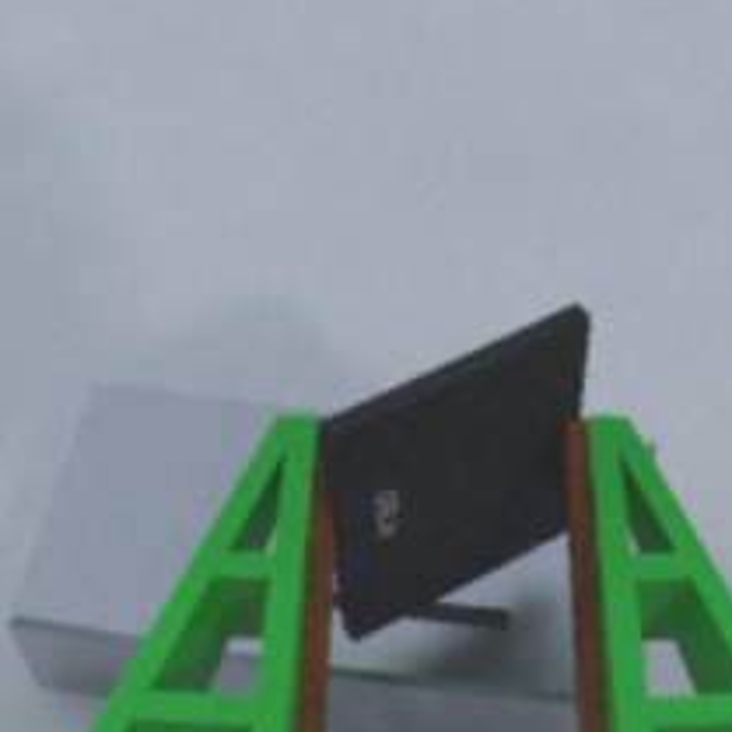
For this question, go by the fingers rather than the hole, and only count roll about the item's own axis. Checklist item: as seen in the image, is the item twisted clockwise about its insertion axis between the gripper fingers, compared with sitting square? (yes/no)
No
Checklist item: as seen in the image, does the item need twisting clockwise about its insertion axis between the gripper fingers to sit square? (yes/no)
Yes
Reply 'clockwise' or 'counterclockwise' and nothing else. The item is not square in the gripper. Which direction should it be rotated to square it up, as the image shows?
clockwise
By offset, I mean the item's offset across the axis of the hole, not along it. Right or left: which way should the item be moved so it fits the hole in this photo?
left
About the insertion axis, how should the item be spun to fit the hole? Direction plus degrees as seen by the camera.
CW 38.8°
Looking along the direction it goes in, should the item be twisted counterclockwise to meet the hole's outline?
No.
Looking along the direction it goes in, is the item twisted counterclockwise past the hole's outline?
Yes.
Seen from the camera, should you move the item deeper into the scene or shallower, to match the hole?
Deeper
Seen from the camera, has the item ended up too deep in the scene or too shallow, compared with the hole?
Too shallow
